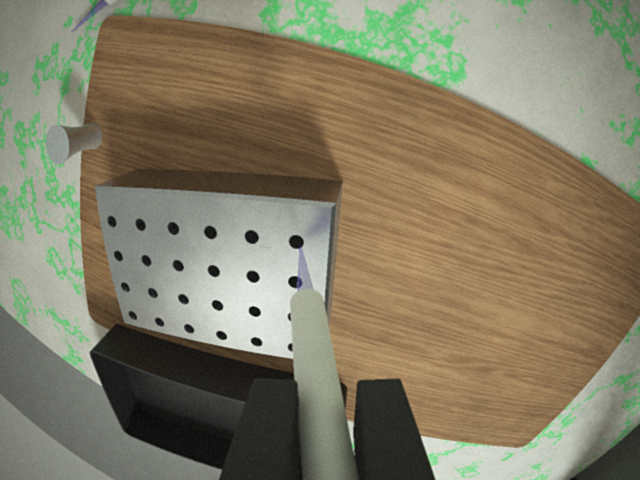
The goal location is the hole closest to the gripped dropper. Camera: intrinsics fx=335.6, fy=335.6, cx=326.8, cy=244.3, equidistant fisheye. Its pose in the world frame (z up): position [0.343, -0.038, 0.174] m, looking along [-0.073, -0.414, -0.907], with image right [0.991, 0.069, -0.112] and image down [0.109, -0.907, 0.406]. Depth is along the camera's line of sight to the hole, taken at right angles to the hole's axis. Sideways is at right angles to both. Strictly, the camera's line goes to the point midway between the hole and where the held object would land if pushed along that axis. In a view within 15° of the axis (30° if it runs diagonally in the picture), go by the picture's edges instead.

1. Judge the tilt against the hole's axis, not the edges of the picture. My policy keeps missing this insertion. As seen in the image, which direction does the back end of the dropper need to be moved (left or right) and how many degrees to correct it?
Left, 14 degrees
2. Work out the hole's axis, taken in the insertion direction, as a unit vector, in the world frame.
[0.00, 0.00, -1.00]
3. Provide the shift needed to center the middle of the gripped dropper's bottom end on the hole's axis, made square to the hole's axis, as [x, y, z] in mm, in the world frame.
[-3.1, -0.4, 0.0]
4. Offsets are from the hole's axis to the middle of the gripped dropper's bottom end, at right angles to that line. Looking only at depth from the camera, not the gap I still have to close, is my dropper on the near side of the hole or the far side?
It's on the near side.
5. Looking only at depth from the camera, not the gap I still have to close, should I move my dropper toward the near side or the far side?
Toward the far side.
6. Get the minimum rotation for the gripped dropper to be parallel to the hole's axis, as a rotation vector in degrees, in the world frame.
[-3, -14, 0]
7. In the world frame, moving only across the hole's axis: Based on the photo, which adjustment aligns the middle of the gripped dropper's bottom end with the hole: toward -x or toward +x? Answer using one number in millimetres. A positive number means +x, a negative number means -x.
-3.1
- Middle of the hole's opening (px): (296,242)
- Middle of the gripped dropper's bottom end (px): (300,248)
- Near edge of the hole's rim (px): (299,235)
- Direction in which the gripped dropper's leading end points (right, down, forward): [-0.12, -0.46, 0.88]
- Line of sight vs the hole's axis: 26°
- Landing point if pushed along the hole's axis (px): (303,241)
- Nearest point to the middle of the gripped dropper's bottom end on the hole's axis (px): (293,248)
